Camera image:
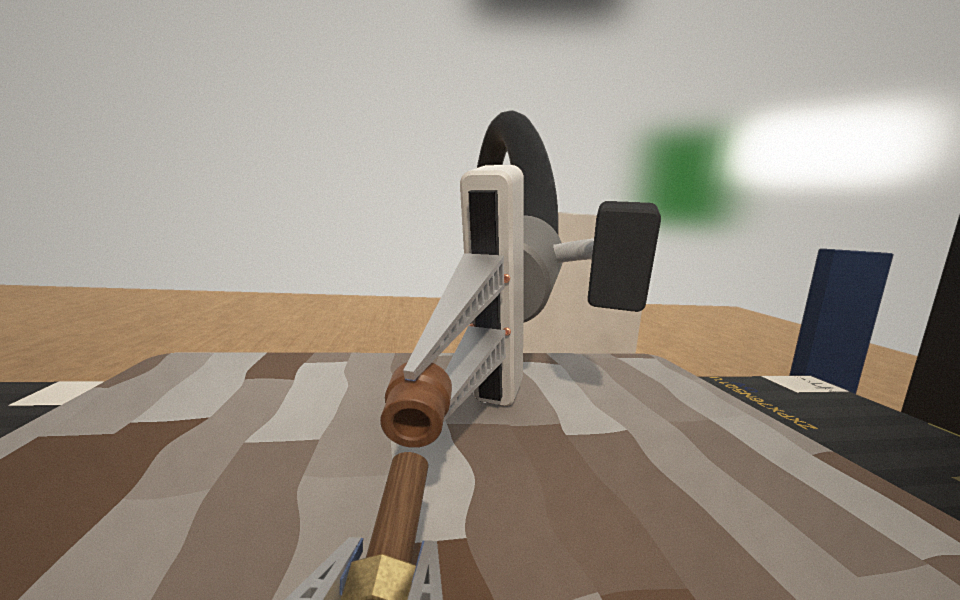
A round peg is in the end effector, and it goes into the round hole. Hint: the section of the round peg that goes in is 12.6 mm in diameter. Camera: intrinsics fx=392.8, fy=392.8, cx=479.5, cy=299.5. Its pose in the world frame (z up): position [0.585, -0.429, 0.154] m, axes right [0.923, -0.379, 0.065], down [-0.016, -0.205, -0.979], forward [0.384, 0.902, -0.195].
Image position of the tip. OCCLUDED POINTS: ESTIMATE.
[410, 464]

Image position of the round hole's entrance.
[411, 424]

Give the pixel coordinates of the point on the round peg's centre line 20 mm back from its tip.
[397, 522]

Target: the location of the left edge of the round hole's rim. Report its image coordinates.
[392, 420]

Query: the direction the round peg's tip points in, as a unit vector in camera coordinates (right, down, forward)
[0.04, -0.52, 0.85]

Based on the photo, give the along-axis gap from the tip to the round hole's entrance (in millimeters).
10

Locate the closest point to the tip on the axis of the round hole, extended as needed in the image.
[405, 444]

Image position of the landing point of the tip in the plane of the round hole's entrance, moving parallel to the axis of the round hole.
[415, 443]

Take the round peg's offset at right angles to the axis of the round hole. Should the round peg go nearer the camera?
Yes

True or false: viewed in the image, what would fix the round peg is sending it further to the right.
False

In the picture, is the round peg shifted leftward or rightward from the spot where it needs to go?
It's shifted rightward.

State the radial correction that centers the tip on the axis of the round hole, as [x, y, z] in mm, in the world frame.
[-2.0, -1.2, 8.3]

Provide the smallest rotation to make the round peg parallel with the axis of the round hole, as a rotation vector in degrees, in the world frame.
[-7, 3, 1]

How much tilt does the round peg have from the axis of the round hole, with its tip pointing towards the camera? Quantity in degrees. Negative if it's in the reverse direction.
7

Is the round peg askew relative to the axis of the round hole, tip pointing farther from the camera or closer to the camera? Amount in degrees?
7° closer

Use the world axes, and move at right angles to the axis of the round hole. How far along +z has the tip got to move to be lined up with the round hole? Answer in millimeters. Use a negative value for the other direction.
8
